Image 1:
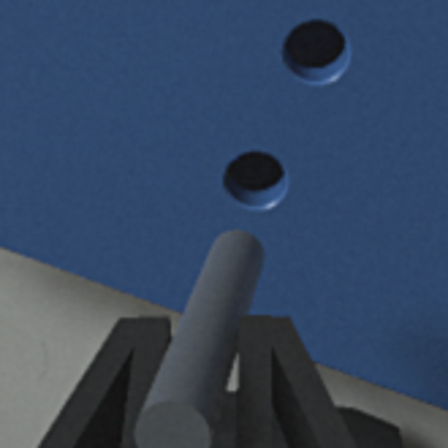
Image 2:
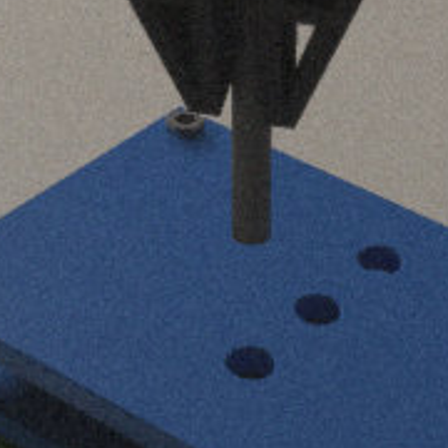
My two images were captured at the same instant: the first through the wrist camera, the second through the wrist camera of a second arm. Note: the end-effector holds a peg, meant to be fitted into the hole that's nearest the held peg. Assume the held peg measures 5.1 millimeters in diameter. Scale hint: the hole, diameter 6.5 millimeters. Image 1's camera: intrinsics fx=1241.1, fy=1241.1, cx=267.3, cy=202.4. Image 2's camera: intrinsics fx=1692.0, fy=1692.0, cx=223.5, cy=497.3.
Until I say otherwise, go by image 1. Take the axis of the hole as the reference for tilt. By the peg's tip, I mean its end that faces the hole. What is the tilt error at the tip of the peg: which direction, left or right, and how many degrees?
Right, 5.8°

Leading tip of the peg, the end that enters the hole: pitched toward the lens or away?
Away

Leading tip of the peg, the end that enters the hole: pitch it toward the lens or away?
Toward the lens

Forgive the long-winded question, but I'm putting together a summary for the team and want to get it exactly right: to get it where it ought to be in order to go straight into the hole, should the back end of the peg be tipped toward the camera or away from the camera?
Away

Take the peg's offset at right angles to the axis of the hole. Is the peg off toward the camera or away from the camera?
toward the camera

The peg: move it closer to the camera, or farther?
Farther

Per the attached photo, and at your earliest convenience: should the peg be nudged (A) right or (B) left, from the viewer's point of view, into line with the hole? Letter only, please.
A

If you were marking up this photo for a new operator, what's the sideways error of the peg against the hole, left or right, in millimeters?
Left, 1.6 mm
